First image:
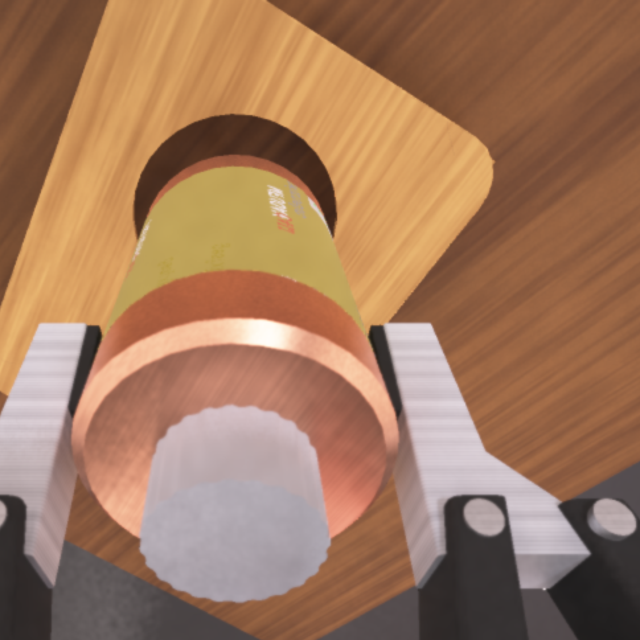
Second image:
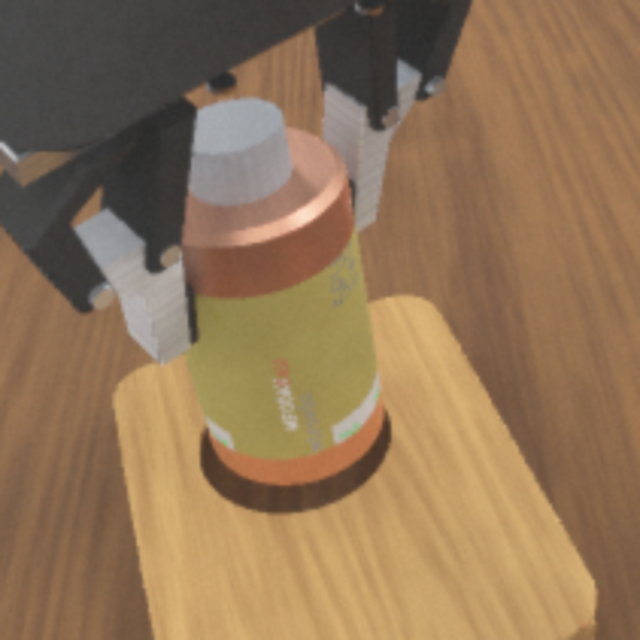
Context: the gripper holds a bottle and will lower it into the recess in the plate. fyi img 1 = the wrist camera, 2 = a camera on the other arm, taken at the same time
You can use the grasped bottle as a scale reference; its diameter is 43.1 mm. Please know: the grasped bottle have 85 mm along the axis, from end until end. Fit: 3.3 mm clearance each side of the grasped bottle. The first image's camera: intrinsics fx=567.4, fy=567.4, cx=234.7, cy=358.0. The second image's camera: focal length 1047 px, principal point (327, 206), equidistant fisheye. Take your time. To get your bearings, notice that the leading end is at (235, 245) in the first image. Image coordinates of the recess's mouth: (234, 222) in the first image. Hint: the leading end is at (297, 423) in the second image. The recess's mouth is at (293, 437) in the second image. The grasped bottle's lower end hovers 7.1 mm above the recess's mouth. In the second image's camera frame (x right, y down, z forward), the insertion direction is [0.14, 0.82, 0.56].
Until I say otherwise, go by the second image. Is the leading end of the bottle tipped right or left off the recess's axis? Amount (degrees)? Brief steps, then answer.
Leading end at (297, 423)
50 mm back along its center line: (260, 264)
If it were straight, that would be at (261, 264)
The difference has a component of 0.3 px left
At about 4.61 px/mm, that's 0.3 / 4.61 = 0.1 mm
Its rear end leans asin(0.1 / 50) = 0° that way
Answer: 0 degrees
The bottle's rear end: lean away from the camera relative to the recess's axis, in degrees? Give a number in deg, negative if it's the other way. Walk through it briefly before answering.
If it were straight, the bottle would be seen about 45° from end-on
It's seen about 45° from end-on
Its rear end leans 45 - 45 = 0°
Answer: 0
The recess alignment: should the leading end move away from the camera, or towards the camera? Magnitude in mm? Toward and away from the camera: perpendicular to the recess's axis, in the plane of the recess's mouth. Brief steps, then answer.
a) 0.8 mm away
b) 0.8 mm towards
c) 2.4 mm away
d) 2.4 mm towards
The second image: leading end at (297, 423), recess at (293, 437)
The first image: leading end at (235, 245), recess at (234, 222)
Let g be the gap along the axis, d the offset away from the second image's camera, and s the offset to the right in the second image
s ≈ 1.8 mm
In the second image it looks 3.2 mm out along the axis: 0.69 g + 0.72 d = 3.2
In the first image it looks 5.3 mm out along the axis: 0.35 g - 0.79 d + 0.5 s = 5.3
Solving: g = 7.1 mm, d = -2.4 mm
Answer: c
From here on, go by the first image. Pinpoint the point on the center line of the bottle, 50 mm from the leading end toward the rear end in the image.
(235, 367)
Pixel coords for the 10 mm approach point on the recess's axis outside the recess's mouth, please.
(234, 238)
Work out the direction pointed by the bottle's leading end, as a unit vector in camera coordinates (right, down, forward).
[0.00, -0.56, 0.83]
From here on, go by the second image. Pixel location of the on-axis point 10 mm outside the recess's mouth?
(287, 410)
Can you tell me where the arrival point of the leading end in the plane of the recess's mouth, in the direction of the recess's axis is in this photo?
(302, 442)
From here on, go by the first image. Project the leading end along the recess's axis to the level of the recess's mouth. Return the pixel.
(235, 234)
